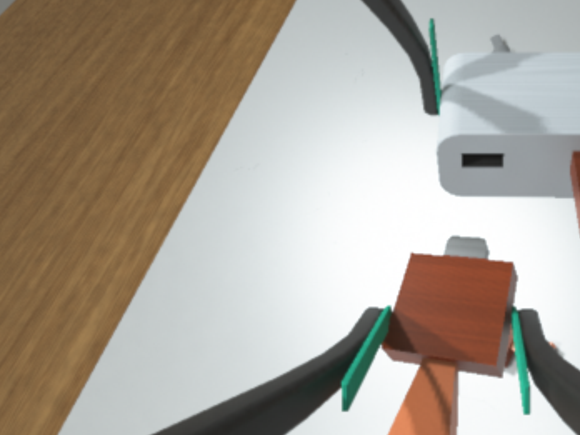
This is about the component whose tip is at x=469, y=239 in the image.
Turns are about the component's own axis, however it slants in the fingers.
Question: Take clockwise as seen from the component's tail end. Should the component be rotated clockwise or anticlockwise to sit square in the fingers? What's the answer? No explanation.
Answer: clockwise
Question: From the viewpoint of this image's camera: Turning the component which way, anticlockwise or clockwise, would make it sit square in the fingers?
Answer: clockwise
